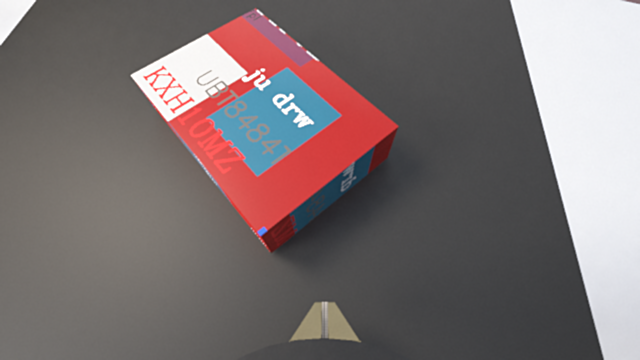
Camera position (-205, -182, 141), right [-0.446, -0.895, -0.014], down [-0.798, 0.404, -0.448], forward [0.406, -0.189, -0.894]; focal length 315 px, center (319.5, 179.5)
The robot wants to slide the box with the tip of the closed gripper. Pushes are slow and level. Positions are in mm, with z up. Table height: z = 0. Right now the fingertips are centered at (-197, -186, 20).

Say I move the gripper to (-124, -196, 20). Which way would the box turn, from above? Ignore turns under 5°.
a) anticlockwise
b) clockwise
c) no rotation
c

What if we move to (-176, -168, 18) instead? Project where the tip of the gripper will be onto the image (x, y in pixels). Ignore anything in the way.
(256, 280)
